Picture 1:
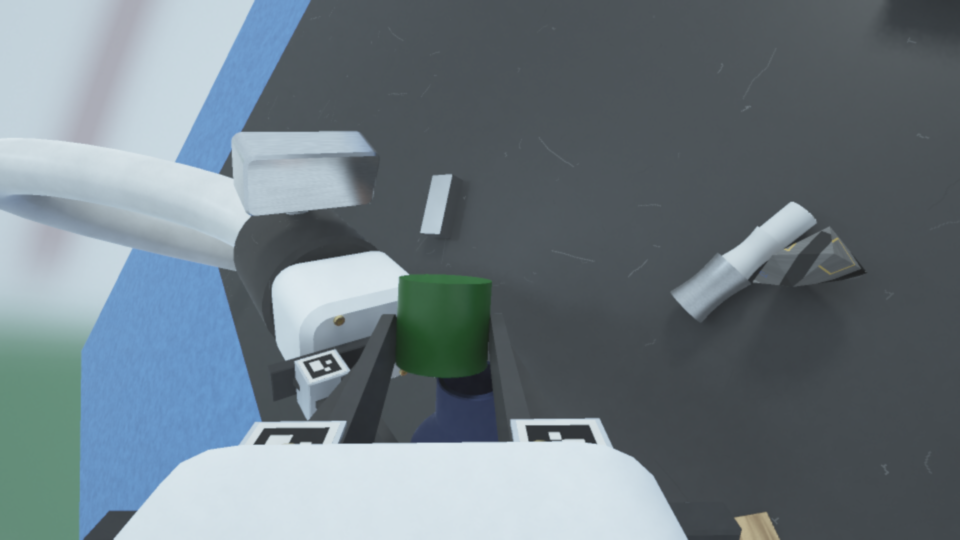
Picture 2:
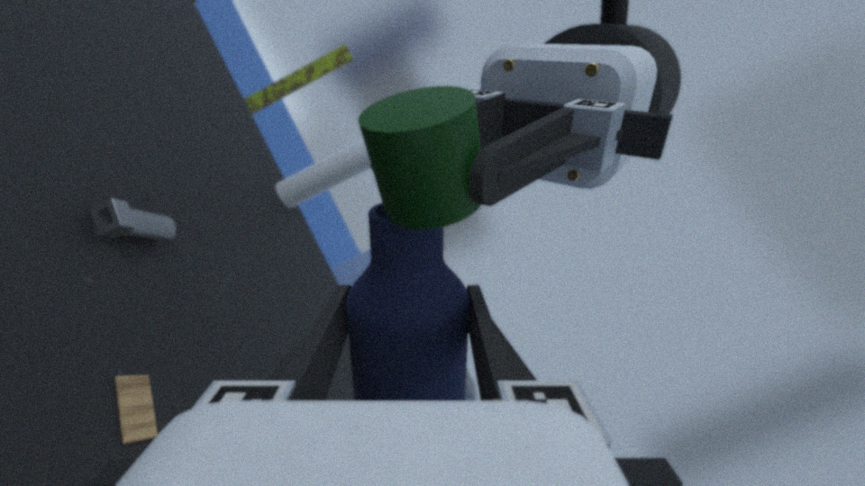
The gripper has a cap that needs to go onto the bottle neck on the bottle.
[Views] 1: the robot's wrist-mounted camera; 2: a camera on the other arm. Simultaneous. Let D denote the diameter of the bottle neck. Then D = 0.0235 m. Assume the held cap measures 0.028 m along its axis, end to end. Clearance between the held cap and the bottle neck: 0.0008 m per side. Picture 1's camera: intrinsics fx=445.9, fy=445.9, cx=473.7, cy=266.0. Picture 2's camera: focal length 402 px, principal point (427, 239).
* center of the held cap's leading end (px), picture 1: (441, 363)
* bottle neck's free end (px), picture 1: (472, 376)
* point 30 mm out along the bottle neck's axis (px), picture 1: (478, 294)
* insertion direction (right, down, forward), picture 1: [-0.06, 0.93, 0.37]
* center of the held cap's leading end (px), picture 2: (434, 199)
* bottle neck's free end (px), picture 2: (406, 209)
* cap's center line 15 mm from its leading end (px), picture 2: (425, 152)
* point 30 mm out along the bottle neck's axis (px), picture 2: (404, 108)
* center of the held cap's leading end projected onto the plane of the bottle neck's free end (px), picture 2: (434, 215)
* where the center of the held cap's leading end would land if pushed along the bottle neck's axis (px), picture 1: (441, 376)

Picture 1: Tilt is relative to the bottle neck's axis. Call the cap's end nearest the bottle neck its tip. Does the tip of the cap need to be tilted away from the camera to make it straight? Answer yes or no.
yes

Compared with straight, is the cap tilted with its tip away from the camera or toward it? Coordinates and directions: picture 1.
It's tilted with its tip toward the camera.

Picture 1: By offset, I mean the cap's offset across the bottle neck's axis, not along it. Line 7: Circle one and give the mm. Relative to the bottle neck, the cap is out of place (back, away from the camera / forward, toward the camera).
Forward, toward the camera, 1 mm

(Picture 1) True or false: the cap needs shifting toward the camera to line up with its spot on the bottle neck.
False
